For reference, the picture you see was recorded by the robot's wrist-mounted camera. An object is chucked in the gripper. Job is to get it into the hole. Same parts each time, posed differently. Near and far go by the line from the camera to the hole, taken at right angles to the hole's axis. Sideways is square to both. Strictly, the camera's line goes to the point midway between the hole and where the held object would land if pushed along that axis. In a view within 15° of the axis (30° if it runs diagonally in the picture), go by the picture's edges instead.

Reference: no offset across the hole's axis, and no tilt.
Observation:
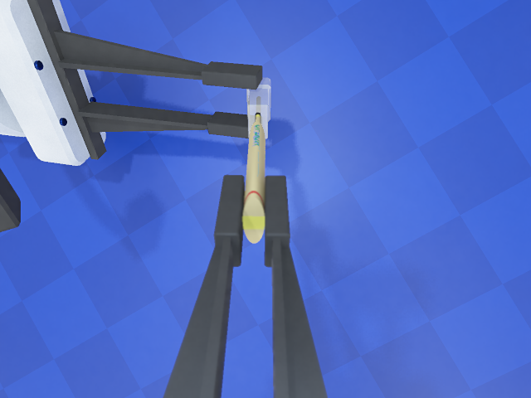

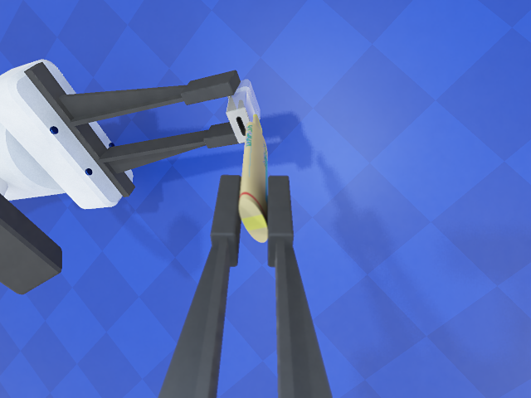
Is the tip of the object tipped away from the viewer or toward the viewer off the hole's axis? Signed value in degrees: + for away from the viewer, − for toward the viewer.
0
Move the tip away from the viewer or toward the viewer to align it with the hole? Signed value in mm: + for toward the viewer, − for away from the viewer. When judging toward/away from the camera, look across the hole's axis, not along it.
-3.3
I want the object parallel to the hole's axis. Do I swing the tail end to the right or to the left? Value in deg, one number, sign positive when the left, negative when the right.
0
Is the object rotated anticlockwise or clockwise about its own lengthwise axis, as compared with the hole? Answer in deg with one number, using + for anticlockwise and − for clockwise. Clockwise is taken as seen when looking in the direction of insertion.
-1
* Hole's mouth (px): [241, 126]

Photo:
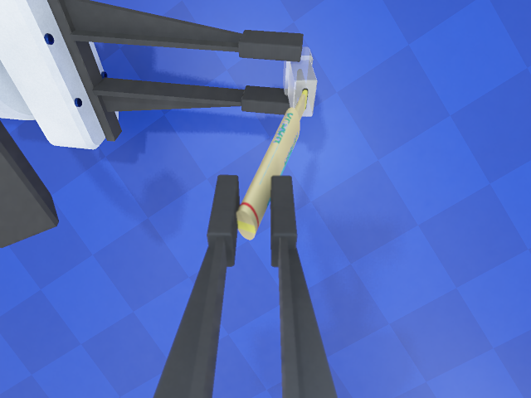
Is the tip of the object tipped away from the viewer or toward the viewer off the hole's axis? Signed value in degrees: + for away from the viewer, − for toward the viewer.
-3
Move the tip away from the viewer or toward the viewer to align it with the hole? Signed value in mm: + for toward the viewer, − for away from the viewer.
-1.4
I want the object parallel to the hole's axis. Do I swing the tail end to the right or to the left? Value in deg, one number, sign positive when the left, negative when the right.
-27
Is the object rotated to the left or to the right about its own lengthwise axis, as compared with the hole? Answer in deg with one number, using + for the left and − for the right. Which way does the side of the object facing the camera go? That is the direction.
1
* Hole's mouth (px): [304, 99]

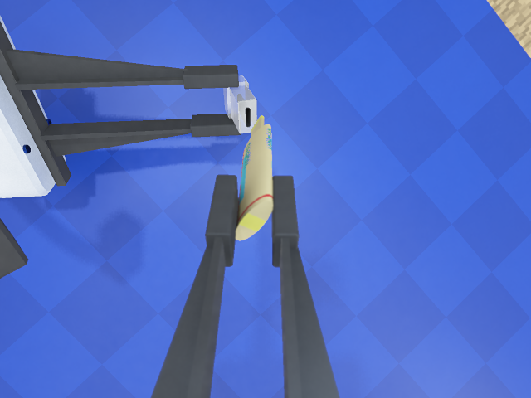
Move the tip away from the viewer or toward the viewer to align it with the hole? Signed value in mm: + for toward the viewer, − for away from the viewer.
-1.5
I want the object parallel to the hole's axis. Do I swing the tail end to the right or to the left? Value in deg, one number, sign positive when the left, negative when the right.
-16
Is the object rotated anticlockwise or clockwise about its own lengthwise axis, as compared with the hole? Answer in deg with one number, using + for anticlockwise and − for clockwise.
-31
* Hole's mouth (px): [248, 117]
